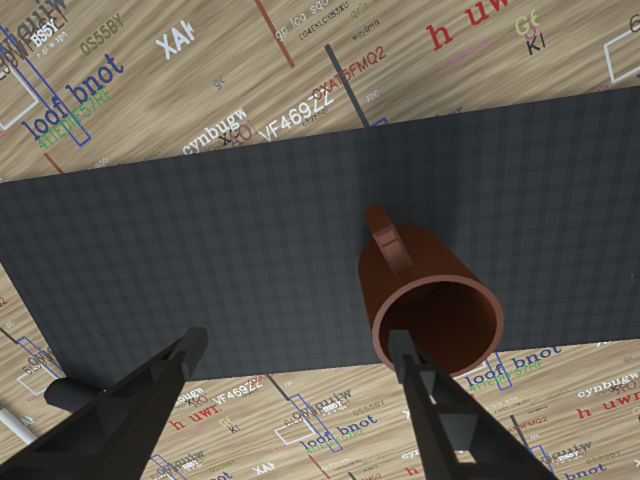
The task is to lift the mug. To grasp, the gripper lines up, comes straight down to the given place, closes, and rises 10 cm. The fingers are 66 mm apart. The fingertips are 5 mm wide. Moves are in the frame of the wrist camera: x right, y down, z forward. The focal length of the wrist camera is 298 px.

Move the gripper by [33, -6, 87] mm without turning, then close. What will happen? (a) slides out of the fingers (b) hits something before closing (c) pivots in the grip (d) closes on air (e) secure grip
e

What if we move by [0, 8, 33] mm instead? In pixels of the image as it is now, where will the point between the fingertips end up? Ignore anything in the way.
[303, 331]

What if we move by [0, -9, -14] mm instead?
[294, 320]
